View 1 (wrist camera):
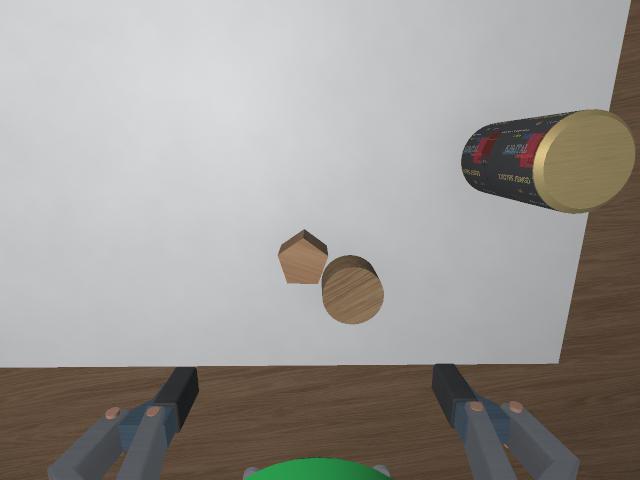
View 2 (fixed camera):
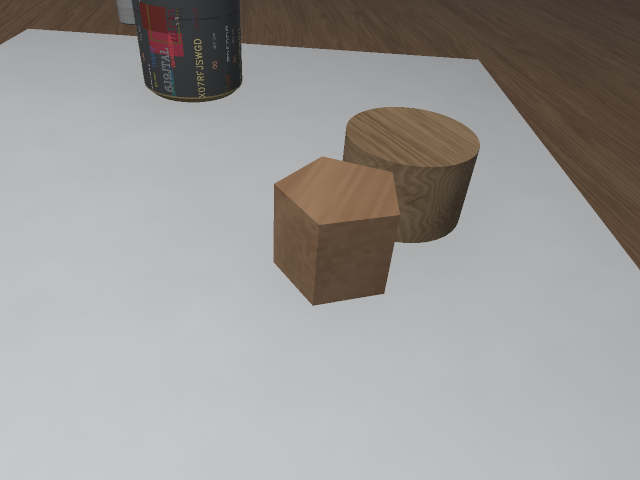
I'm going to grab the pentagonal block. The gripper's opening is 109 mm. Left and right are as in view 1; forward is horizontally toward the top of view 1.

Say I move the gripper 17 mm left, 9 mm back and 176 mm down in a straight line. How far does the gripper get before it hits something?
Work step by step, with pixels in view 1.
Path of the gripper's tip: (315, 378) to (297, 270)
Height above the table: 204 mm to 28 mm
After 168 mm, a finger hits the wooden cylinder at (364, 279).
Answer: About 168 mm
